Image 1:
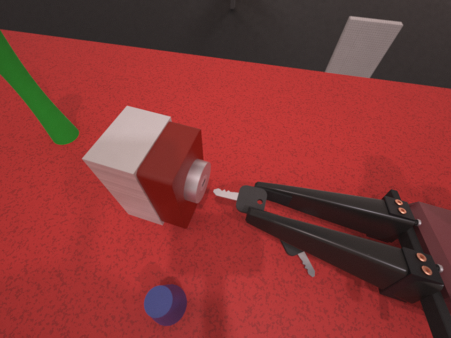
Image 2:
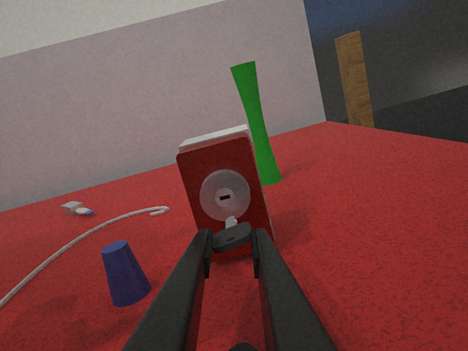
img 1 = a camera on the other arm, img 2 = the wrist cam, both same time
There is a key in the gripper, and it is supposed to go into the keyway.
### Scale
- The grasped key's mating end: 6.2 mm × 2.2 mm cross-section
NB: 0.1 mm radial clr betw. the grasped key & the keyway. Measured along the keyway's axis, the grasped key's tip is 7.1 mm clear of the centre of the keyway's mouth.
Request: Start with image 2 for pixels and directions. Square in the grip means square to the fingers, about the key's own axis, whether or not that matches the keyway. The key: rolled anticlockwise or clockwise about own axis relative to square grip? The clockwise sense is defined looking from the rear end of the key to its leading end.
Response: Anticlockwise

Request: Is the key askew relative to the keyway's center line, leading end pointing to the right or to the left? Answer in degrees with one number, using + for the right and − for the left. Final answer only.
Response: -1.2

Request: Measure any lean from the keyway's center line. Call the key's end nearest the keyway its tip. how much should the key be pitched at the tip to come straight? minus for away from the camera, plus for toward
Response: +2.7°

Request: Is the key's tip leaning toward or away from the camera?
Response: It's leaning away from the camera.

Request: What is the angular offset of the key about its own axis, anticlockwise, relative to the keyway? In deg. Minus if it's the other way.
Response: 7.3

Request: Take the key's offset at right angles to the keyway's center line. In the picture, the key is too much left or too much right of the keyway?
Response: Too much right

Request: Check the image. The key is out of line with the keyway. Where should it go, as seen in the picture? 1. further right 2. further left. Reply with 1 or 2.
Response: 2

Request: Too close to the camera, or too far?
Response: Too far.

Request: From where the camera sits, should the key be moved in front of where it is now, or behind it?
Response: in front
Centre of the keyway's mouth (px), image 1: (203, 182)
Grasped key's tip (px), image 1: (213, 191)
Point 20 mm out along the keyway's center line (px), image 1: (230, 190)
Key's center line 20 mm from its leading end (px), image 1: (239, 197)
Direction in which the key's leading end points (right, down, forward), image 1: [-0.96, -0.22, 0.15]
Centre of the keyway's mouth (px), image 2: (224, 197)
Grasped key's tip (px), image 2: (231, 217)
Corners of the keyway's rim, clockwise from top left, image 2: (219, 196), (229, 194), (230, 198), (220, 200)
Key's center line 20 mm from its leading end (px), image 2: (231, 230)
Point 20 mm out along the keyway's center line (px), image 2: (223, 209)
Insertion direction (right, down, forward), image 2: [0.01, -0.25, 0.97]
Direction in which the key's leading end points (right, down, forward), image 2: [-0.02, -0.21, 0.98]
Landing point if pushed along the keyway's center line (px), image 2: (231, 213)
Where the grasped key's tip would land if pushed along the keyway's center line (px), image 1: (204, 188)
